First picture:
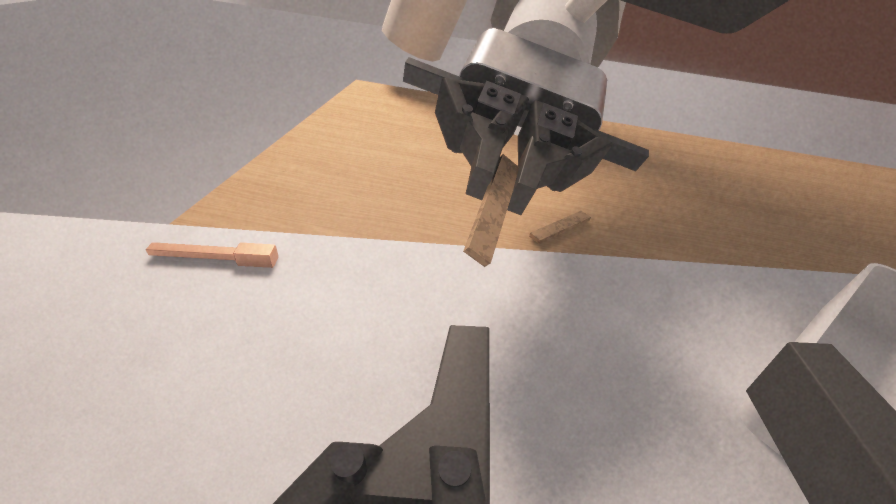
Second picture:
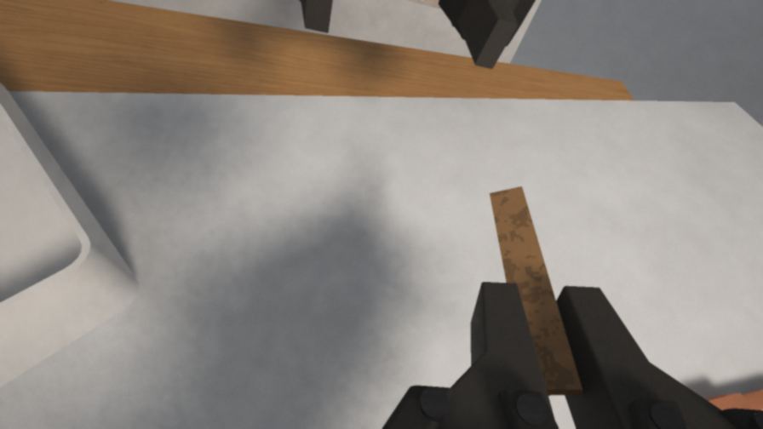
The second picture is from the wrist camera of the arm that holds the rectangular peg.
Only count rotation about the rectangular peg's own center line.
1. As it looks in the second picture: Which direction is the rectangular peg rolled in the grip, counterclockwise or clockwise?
Counterclockwise
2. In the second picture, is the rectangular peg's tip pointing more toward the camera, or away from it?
Away
